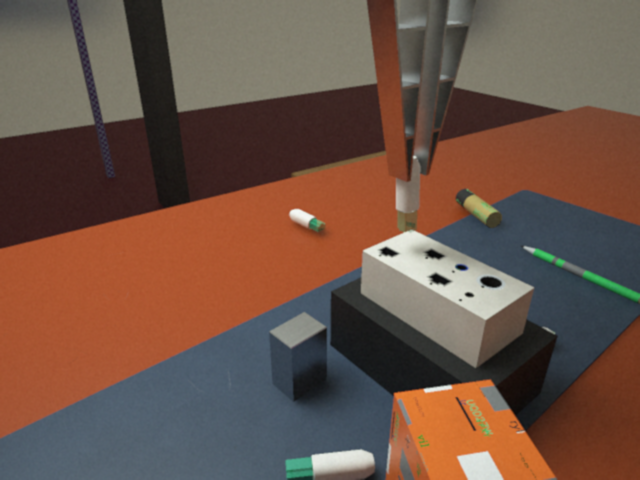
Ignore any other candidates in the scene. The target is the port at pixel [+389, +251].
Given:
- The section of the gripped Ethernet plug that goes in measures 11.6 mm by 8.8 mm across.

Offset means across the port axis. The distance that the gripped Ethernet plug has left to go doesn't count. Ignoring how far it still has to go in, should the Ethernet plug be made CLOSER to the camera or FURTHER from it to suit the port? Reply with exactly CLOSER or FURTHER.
CLOSER

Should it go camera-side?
Yes.

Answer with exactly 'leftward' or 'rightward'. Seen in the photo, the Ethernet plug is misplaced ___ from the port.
rightward

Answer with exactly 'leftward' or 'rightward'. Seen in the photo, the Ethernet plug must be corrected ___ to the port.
leftward

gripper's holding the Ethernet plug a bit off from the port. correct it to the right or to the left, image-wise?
to the left

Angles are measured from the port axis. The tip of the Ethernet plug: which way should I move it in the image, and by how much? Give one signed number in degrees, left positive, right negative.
4°

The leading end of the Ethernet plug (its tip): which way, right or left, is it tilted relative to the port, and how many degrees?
Right, 4°
